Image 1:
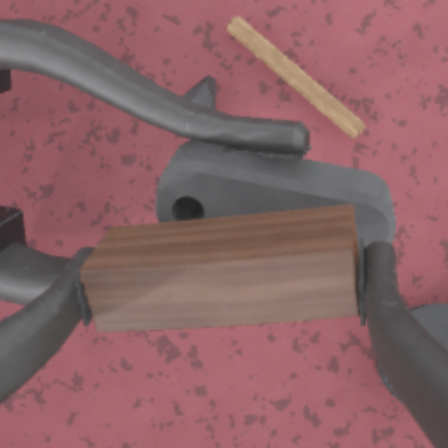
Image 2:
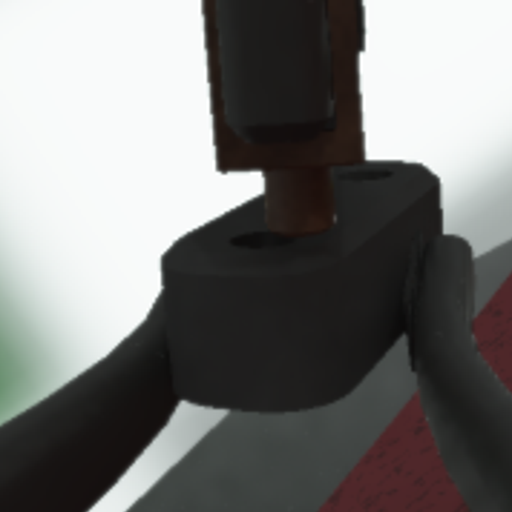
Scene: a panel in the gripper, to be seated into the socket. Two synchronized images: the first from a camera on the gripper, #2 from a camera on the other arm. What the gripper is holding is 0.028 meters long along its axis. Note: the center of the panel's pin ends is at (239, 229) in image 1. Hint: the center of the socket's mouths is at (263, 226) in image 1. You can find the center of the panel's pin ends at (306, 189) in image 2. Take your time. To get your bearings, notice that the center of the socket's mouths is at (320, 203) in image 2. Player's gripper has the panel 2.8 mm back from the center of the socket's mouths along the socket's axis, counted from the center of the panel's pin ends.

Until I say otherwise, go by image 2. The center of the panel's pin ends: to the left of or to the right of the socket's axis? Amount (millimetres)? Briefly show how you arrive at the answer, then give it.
Leading end at (306, 189), socket at (320, 203)
Gap along the axis ≈ 2.8 mm
Pushed straight in, it lands at (308, 213)
Its miss has a component of 12.5 px to the left
Scale that way ≈ 8.88 px/mm
Offset = 12.5 / 8.88 = 1.4 mm
So: 1.4 mm left
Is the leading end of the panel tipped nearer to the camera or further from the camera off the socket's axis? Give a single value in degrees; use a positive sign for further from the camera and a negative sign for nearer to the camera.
2
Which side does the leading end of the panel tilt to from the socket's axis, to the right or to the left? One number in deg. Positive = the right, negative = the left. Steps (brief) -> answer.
Leading end at (306, 189)
10 mm back along its center line: (299, 100)
If it were straight, that would be at (300, 99)
The difference has a component of 1.4 px to the left
At about 9.17 px/mm, that's 1.4 / 9.17 = 0.2 mm
Its tail end leans asin(0.2 / 10) = 1° that way, so its leading end points to the right
So: 1
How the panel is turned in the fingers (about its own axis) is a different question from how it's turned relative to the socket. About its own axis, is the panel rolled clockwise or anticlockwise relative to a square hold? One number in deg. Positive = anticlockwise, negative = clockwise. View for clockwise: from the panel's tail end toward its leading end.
4
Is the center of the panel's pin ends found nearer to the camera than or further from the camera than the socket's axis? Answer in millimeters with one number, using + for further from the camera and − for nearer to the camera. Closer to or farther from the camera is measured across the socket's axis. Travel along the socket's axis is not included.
-4.6
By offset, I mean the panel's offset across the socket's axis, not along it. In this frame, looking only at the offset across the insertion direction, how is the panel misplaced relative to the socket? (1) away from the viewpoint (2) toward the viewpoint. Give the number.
2
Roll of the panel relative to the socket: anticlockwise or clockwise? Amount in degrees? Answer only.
19° anticlockwise
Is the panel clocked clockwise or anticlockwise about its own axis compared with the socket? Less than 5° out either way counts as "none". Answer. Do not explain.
Anticlockwise
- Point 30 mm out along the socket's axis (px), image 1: (249, 298)
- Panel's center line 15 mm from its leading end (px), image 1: (227, 262)
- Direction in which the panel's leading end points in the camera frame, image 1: [0.05, -0.27, 0.96]
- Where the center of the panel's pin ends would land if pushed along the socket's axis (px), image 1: (240, 224)
